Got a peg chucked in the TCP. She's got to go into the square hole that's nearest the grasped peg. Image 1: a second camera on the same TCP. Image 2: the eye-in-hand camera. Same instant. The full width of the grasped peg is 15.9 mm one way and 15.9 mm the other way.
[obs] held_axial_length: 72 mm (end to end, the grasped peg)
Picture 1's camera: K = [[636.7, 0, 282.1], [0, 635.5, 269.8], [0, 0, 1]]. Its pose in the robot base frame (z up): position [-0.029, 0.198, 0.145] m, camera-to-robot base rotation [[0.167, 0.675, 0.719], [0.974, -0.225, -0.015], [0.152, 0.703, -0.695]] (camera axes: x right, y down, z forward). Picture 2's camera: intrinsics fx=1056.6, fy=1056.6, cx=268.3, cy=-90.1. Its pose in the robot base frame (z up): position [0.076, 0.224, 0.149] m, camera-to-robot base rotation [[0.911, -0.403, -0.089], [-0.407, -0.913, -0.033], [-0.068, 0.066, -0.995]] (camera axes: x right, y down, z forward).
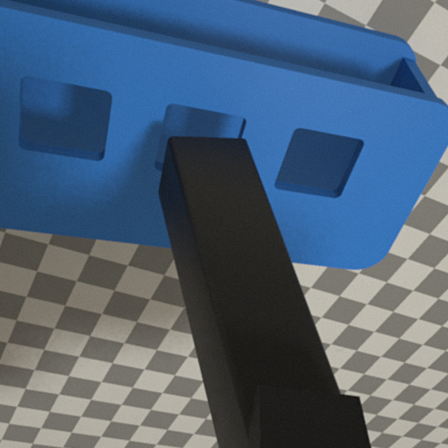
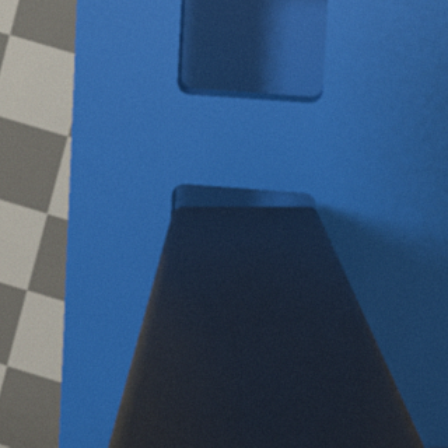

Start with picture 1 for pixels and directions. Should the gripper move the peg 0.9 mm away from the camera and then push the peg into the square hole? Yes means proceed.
No. That move goes the wrong way. Swing the peg's back end 8 degrees left and 8 degrees towards the camera, pivoting on its tip. Turn it 3 degrees clockwise, as seen from its back end. Shift the peg 0.9 mm towards the camera. Then push it straight in.
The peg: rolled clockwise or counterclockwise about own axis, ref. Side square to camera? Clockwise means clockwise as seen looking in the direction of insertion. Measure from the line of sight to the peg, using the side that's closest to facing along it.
clockwise
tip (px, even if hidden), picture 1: [200, 164]
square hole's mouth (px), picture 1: [199, 144]
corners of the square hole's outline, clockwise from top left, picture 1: [167, 102], [247, 117], [228, 181], [153, 169]
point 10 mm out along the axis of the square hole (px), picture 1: [202, 173]
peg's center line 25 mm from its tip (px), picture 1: [229, 258]
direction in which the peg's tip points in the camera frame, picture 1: [-0.28, -0.78, 0.57]
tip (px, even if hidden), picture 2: [244, 279]
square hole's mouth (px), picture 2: [240, 258]
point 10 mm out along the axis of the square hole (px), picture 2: [231, 296]
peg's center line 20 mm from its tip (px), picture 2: [248, 335]
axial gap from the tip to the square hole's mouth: 5.7 mm
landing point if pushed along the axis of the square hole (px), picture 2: [249, 259]
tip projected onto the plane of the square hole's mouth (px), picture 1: [198, 148]
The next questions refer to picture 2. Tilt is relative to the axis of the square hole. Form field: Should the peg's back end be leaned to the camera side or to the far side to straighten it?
The back end should be leaned 11° to the far side.
